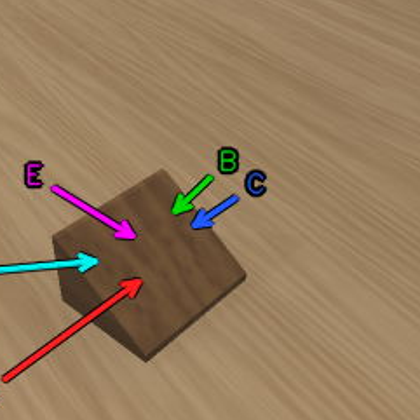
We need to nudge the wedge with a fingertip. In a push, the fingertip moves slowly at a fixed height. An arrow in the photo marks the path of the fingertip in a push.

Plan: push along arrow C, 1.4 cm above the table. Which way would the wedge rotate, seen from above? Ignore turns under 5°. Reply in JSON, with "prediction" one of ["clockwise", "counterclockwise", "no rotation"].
{"prediction": "no rotation"}
